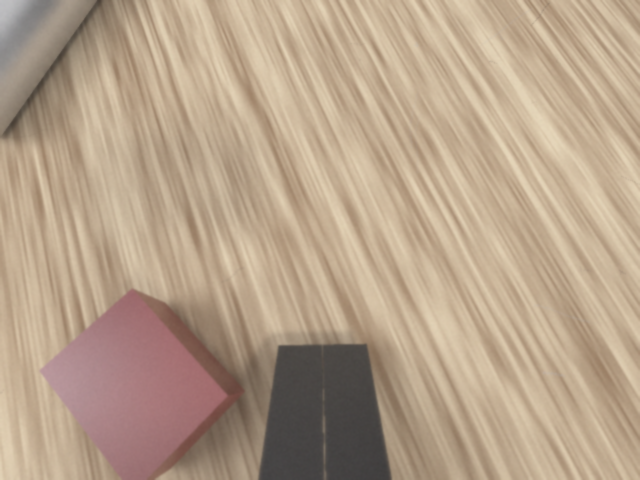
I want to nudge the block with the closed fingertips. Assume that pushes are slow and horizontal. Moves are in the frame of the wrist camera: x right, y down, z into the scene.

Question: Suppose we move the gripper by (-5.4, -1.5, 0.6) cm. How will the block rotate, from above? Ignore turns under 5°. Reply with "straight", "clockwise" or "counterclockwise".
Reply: counterclockwise

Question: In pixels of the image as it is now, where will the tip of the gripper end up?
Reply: (149, 302)

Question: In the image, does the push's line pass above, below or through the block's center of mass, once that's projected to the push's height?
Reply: Above it

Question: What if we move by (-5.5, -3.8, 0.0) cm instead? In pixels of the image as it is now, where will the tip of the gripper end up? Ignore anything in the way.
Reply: (138, 230)
